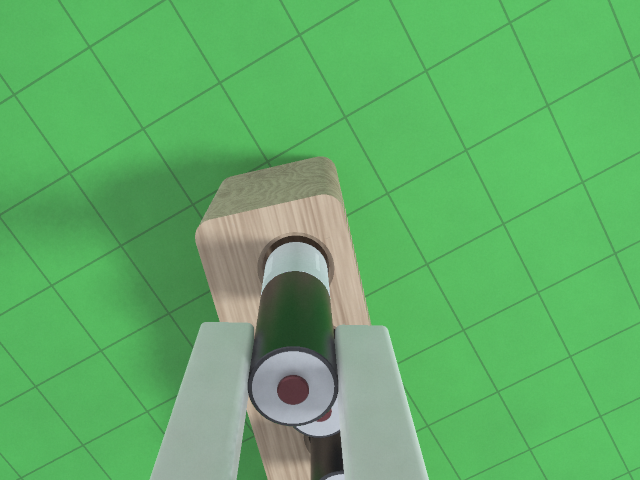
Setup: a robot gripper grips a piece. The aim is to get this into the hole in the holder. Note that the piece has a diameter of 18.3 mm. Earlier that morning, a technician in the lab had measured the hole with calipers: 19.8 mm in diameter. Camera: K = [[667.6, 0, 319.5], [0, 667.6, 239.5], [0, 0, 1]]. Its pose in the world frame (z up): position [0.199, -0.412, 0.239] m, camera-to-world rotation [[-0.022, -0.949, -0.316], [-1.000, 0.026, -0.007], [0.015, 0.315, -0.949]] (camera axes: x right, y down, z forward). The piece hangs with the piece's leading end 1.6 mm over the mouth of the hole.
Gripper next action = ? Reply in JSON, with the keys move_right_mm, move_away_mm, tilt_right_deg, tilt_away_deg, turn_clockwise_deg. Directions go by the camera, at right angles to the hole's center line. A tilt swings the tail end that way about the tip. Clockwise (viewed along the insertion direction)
{"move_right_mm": -0.1, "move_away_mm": -0.1, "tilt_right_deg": -1, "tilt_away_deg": 0, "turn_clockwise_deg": 0}
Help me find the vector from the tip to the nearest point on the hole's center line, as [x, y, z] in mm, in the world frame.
[0.1, 0.1, 0.0]
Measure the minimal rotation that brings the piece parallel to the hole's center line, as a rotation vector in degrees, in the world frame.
[-1, 0, 0]
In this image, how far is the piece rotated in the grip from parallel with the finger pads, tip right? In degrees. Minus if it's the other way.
0.0
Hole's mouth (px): [295, 268]
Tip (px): [296, 271]
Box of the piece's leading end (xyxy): [265, 241, 327, 299]
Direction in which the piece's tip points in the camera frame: [-0.02, -0.32, 0.95]
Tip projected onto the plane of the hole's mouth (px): [296, 269]
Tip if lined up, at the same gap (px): [295, 270]
